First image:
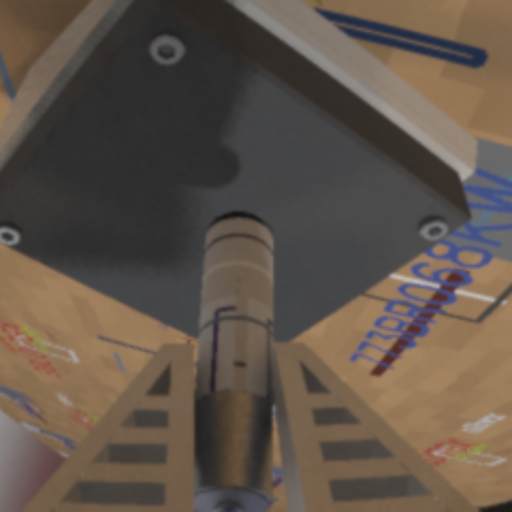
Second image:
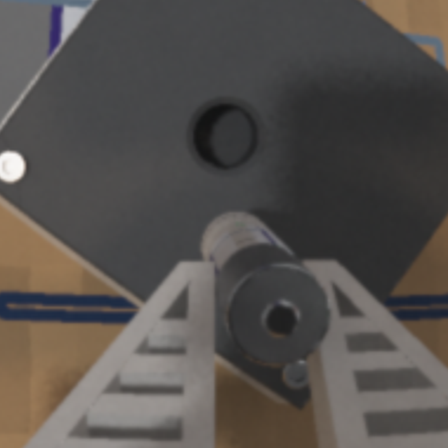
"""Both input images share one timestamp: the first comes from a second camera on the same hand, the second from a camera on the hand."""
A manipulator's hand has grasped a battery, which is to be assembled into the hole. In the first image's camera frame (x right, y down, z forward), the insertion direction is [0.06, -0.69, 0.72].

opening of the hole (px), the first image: (238, 236)
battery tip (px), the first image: (239, 239)
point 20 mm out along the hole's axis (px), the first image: (236, 323)
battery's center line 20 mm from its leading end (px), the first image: (235, 345)
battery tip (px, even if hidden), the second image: (236, 245)
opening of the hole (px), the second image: (226, 136)
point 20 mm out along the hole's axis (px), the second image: (237, 139)
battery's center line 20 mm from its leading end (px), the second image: (251, 270)
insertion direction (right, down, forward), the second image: [-0.06, 0.03, 1.00]
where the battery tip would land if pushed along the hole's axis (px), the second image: (228, 232)
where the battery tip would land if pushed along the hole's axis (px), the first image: (240, 172)
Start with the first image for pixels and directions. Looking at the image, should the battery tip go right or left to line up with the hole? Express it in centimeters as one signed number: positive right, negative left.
0.0
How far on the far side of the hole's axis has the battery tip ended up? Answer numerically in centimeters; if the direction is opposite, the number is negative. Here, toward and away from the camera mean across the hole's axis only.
-1.6
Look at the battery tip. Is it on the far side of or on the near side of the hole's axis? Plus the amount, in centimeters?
1.6 cm to the near side
